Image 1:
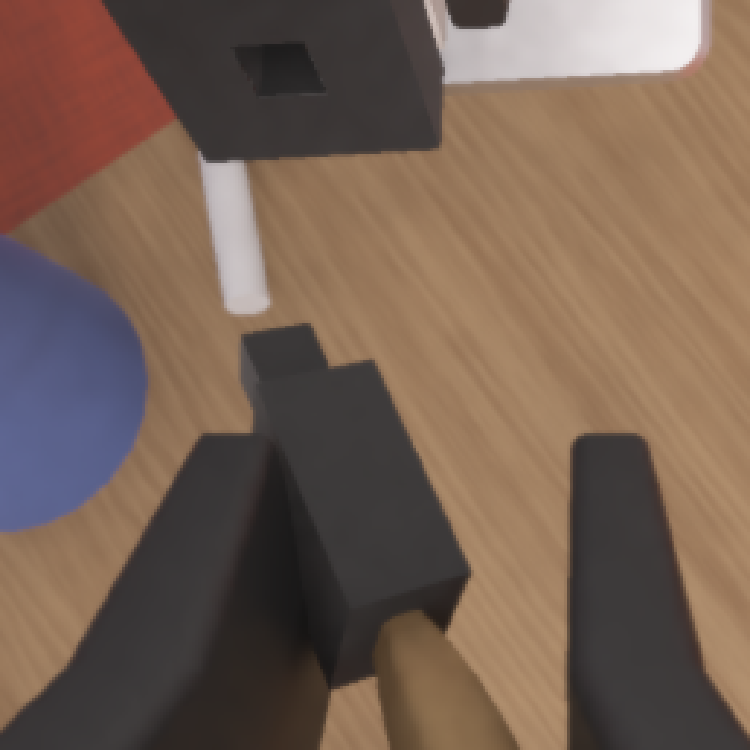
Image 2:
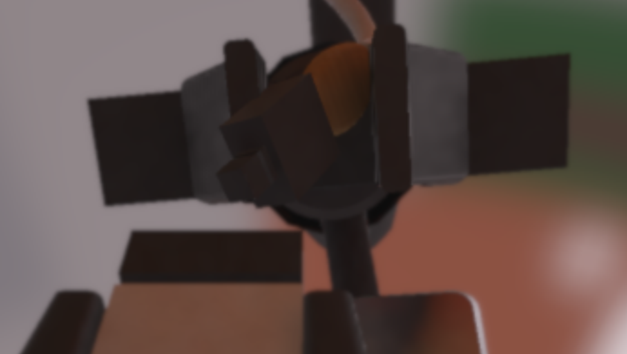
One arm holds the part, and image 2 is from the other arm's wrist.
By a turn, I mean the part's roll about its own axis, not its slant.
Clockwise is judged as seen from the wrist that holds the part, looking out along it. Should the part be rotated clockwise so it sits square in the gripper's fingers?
no
